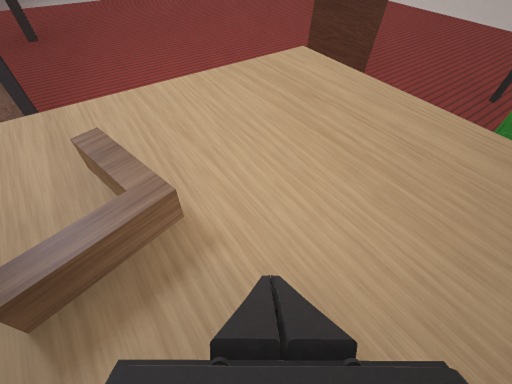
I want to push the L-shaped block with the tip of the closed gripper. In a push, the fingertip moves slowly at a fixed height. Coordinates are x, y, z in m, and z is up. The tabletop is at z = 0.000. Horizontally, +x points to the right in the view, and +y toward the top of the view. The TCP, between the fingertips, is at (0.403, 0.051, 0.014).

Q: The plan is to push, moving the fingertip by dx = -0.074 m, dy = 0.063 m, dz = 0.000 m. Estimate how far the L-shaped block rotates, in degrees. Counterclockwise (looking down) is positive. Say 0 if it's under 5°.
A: 25

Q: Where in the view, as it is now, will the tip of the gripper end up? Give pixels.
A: (149, 185)

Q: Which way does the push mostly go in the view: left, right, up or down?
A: left
